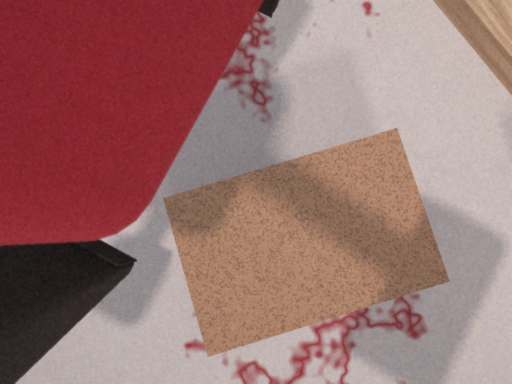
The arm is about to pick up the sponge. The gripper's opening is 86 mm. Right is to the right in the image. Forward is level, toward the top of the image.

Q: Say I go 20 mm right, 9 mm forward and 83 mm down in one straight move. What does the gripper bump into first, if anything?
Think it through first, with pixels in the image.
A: Path of the gripper's tip: (181, 122) to (249, 147)
Height above the table: 67 mm to -16 mm
After 42 mm, a finger hits the sponge at (173, 234).
Answer: The sponge
